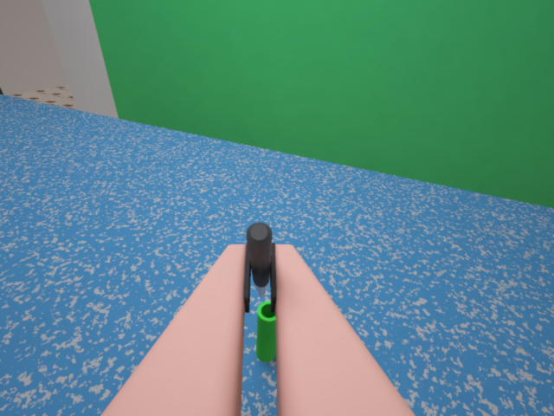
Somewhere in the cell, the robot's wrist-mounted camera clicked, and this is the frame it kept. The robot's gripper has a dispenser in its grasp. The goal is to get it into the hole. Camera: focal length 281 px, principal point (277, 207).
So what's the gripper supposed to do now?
Tilt the dispenser's top 27.6 degrees to the far side, pivoting on its tip. Move the dispenser 0.34 cm right. Then slide it straight in.
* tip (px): (262, 297)
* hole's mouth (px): (269, 310)
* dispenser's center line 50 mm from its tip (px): (260, 262)
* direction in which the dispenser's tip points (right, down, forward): [-0.04, 0.48, 0.88]
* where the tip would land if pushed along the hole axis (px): (261, 310)
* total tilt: 27.6 degrees
